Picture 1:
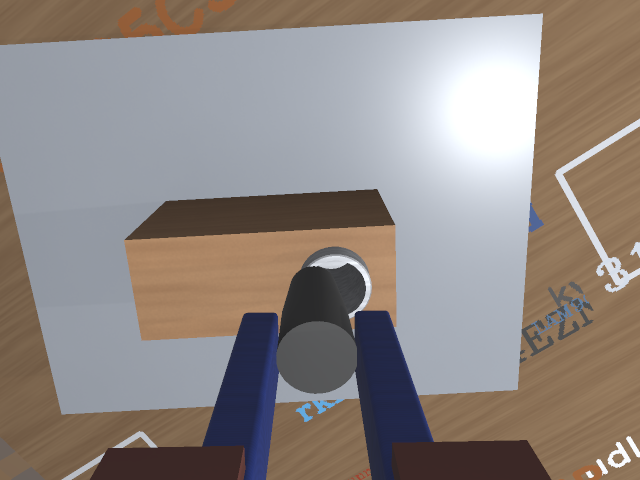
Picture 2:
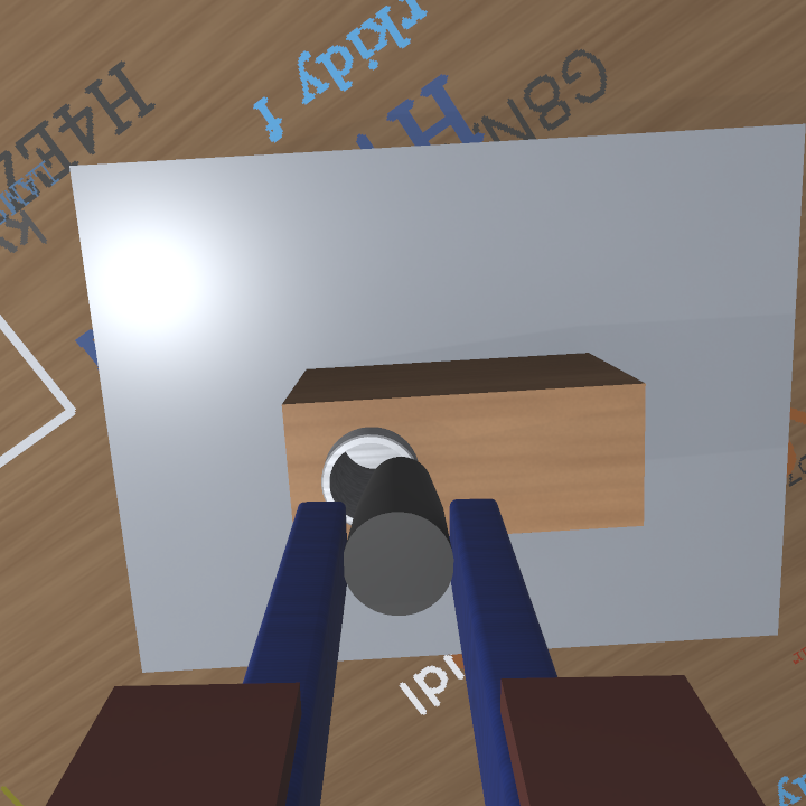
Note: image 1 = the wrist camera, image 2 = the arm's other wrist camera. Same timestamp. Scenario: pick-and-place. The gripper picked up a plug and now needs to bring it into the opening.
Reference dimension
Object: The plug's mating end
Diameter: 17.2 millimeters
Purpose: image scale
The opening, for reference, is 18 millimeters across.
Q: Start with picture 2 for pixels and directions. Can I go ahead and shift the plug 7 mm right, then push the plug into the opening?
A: Not yet. That move goes the wrong way. Move the plug 7 mm left. Then guide it straight in.
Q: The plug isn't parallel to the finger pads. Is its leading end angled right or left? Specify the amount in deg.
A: right, 1°
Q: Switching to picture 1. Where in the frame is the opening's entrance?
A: [335, 289]
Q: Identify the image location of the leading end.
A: [313, 287]
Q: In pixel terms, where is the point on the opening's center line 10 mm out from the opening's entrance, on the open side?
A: [336, 303]
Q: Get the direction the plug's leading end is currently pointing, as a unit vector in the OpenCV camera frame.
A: [-0.03, -0.31, 0.95]
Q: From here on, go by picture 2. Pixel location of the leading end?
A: [400, 486]
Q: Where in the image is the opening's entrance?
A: [371, 483]
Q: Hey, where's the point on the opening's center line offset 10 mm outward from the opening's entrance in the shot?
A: [369, 498]
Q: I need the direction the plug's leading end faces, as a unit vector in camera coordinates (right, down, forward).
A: [0.01, -0.21, 0.98]
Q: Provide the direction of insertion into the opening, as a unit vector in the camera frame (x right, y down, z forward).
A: [-0.02, -0.21, 0.98]
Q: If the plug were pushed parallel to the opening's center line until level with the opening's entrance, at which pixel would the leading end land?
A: [400, 486]
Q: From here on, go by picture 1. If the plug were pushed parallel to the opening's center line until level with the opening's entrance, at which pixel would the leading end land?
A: [313, 287]
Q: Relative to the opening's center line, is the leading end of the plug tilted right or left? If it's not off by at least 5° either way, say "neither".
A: neither
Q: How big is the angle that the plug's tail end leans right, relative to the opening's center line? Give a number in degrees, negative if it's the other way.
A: 1
